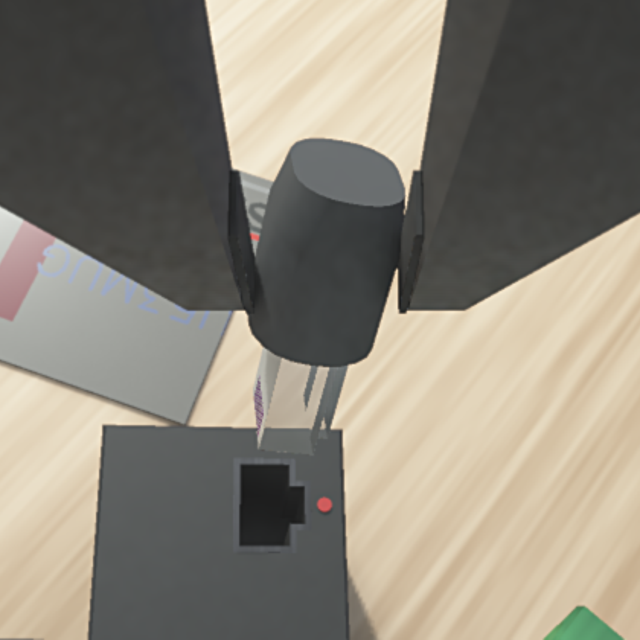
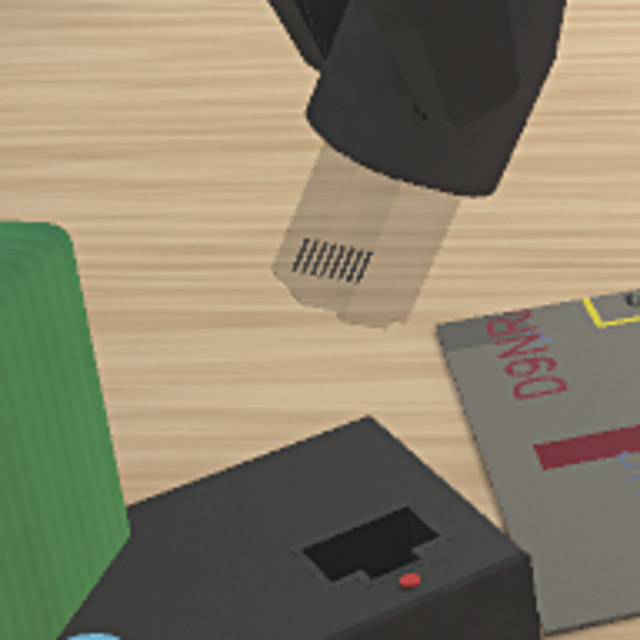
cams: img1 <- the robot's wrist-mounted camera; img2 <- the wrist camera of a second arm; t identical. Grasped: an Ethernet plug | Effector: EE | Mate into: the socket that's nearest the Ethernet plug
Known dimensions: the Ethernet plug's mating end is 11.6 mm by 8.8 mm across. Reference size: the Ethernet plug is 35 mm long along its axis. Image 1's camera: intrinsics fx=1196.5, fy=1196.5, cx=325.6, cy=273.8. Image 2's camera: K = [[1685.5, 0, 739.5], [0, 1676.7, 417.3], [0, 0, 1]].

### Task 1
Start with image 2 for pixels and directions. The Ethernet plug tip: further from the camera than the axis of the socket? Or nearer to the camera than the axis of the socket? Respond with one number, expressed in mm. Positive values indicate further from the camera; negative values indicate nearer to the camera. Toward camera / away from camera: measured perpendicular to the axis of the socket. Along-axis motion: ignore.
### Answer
0.4

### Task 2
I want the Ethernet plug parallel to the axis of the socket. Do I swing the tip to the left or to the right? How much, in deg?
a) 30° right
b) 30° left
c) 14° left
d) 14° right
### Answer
a

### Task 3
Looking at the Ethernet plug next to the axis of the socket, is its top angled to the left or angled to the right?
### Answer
right

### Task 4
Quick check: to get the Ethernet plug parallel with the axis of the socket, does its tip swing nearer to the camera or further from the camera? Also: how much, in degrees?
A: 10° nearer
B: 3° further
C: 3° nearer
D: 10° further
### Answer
B

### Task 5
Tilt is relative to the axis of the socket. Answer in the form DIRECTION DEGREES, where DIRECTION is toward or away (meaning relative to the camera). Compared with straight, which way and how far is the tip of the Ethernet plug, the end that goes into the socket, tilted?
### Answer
toward 3

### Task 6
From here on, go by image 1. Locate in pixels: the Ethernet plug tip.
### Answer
[281, 422]

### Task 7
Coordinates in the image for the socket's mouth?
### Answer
[264, 504]

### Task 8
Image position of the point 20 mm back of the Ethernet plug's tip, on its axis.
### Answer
[316, 287]

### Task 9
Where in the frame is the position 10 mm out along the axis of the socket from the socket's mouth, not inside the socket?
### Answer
[269, 481]

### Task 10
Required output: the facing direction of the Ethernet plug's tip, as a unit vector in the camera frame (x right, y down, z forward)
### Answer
[-0.22, 0.84, 0.50]

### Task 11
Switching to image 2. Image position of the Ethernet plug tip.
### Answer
[338, 298]

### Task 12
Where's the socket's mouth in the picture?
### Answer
[370, 543]

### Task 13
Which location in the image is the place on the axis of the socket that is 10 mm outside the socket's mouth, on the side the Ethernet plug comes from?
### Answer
[356, 462]

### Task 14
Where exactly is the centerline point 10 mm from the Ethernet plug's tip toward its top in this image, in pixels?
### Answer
[379, 205]

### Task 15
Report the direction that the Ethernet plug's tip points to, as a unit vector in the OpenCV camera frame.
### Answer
[-0.44, 0.84, 0.30]

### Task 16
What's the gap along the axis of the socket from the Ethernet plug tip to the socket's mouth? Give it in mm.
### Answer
28.1 mm

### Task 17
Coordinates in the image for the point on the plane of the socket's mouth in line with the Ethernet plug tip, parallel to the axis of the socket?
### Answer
[381, 539]

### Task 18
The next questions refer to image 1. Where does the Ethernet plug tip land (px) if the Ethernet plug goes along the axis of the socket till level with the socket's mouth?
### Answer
[265, 496]
